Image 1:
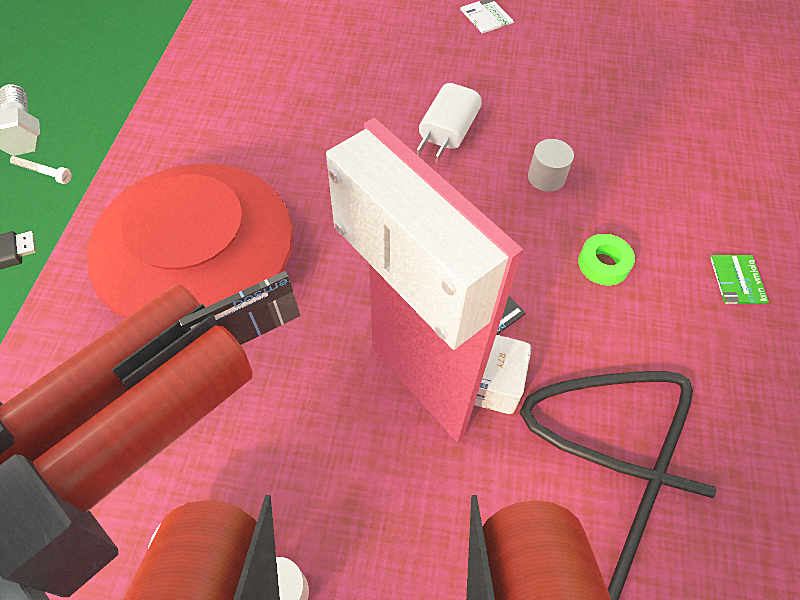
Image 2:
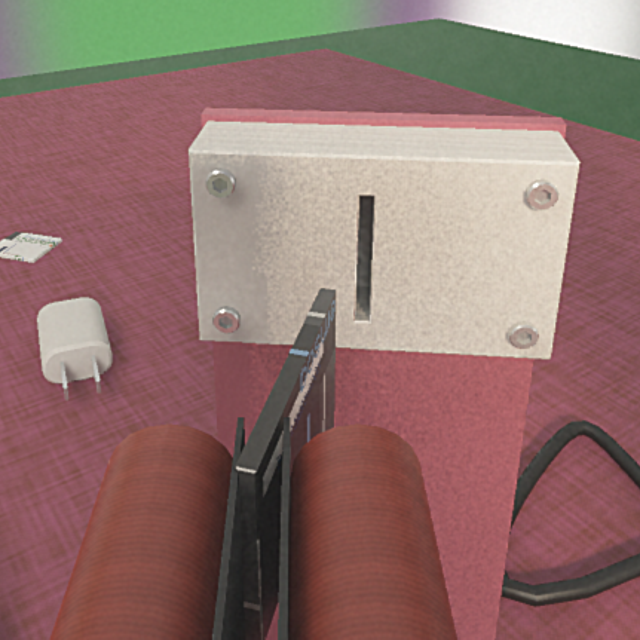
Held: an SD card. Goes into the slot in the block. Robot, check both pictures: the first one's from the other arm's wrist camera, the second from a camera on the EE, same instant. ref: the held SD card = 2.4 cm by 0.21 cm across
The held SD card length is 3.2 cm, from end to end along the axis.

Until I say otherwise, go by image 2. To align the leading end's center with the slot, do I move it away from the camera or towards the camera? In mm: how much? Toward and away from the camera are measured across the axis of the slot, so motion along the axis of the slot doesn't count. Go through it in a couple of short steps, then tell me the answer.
Image 2: leading end at [327, 364], slot at [364, 261]
Image 1: leading end at [293, 294], slot at [386, 250]
Let g be the gap along the axis, d the offset away from image 2's camera, and s the offset to the right in image 2
s ≈ -4.5 mm
In image 2 it looks 14.0 mm out along the axis: 0.47 g + 0.88 d + 0.03 s = 14.0
In image 1 it looks 30.6 mm out along the axis: 0.93 g + 0.33 d - 0.17 s = 30.6
Solving: g = 32.5 mm, d = -1.3 mm
Answer: Away, 1.3 mm

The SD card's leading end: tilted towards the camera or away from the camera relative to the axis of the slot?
Towards

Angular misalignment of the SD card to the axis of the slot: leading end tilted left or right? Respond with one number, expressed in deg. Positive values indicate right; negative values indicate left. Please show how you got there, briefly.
Leading end at [327, 364]
30 mm back along its center line: [256, 546]
If it were straight, that would be at [309, 546]
The difference has a component of 53.6 px left
At about 10.09 px/mm, that's 53.6 / 10.09 = 5.3 mm
Its back end leans asin(5.3 / 30) = 10° that way, so its leading end points right
Answer: 10

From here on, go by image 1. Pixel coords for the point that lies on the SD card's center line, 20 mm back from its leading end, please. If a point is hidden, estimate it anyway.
[231, 323]

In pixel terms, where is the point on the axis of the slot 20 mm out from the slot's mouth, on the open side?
[336, 284]

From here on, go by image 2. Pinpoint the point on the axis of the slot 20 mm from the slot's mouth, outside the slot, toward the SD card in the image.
[362, 323]

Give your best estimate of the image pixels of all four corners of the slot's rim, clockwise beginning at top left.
[358, 195], [374, 196], [369, 322], [354, 321]

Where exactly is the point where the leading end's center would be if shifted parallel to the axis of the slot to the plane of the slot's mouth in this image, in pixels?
[339, 253]

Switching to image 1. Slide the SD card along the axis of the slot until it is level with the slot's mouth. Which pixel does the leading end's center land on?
[377, 239]
